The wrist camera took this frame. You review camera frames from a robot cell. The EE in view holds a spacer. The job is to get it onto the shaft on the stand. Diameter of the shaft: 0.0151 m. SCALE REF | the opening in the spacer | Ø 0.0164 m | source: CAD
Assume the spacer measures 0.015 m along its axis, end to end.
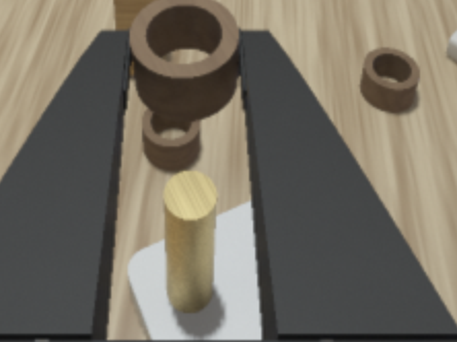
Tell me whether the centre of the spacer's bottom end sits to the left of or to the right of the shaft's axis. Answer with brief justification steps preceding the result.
Leading end at (186, 77), shaft at (190, 194)
Gap along the axis ≈ 60.0 mm
Pushed straight on, it lands at (186, 234)
Its miss has a component of 3.9 px to the left
Scale that way ≈ 3.62 px/mm
Offset = 3.9 / 3.62 = 1.1 mm
=> Left

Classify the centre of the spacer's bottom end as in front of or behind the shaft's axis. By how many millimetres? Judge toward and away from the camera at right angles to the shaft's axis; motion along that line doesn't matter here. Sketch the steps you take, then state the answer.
Leading end at (186, 77), shaft at (190, 194)
Gap along the axis ≈ 60.0 mm
Pushed straight on, it lands at (186, 234)
Its miss has a component of 39.9 px toward the viewer
Scale that way ≈ 3.44 px/mm
Offset = 39.9 / 3.44 = 11.6 mm
=> 11.6 mm in front
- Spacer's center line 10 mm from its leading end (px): (184, 47)
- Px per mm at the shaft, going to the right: 3.5
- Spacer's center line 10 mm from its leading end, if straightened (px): (186, 45)
